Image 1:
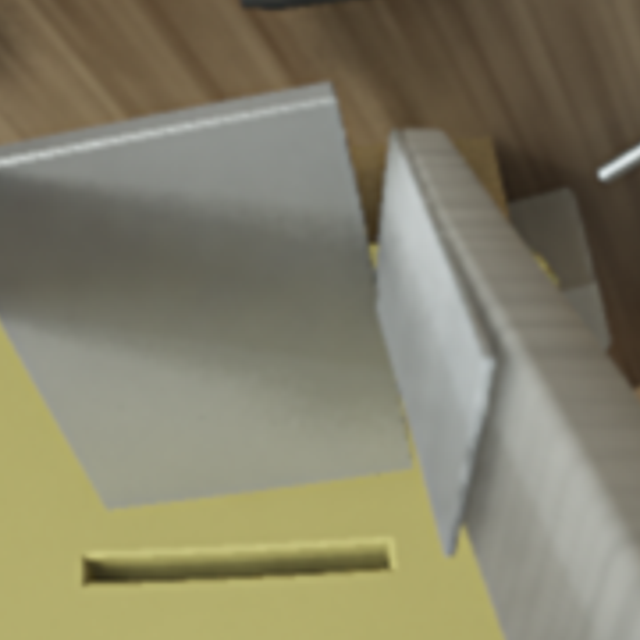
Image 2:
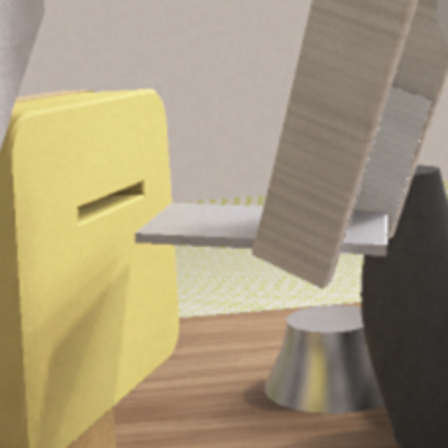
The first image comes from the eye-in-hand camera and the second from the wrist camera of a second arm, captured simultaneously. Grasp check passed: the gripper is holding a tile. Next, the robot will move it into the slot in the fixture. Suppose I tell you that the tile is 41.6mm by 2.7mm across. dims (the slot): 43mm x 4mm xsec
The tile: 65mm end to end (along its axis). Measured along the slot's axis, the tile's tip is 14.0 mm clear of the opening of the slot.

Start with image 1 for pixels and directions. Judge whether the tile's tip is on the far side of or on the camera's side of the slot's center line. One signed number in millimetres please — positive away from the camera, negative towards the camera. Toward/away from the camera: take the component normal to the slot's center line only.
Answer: +4.9
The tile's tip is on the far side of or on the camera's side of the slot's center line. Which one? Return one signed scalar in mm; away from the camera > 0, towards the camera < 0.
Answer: +4.9
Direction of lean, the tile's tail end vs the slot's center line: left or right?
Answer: left
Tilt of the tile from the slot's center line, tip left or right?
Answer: right
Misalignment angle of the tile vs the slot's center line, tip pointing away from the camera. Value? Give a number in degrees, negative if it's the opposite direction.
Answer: -5
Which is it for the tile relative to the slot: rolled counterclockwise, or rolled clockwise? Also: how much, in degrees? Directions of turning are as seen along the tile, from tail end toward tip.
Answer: 0°
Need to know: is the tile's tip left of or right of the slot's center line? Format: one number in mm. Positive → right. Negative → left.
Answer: +3.8
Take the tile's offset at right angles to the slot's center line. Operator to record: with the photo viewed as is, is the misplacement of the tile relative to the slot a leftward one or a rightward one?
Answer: Rightward
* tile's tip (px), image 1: (257, 483)
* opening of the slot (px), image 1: (237, 562)
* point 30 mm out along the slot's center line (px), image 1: (224, 460)
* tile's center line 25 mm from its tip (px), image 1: (215, 373)
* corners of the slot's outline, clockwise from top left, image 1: (87, 556), (389, 540), (391, 566), (86, 581)
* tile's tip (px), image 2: (154, 221)
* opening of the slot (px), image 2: (113, 201)
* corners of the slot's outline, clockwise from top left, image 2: (78, 208), (143, 182), (144, 195), (79, 223)
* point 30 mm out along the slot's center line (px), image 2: (209, 200)
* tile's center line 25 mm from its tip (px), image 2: (241, 225)
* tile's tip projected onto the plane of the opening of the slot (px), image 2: (109, 221)
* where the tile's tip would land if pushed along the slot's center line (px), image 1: (261, 529)
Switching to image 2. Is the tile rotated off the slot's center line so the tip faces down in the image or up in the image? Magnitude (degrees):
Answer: 3° up
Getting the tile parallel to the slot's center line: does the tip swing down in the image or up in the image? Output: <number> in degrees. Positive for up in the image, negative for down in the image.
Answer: -3
